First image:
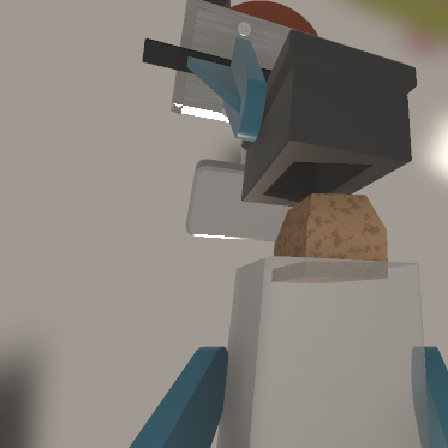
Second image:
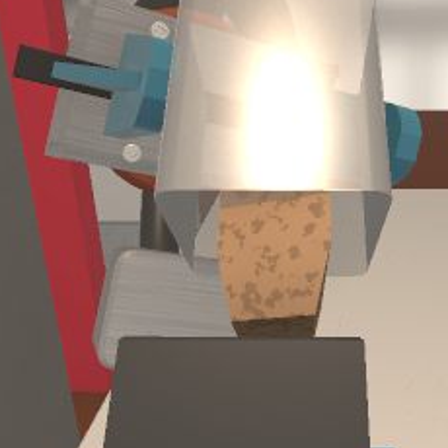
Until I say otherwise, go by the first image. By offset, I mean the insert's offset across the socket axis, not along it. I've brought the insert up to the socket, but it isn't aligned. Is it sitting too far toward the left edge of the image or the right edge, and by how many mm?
The right edge, 2.4 mm

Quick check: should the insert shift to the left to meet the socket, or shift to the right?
It should shift to the left.
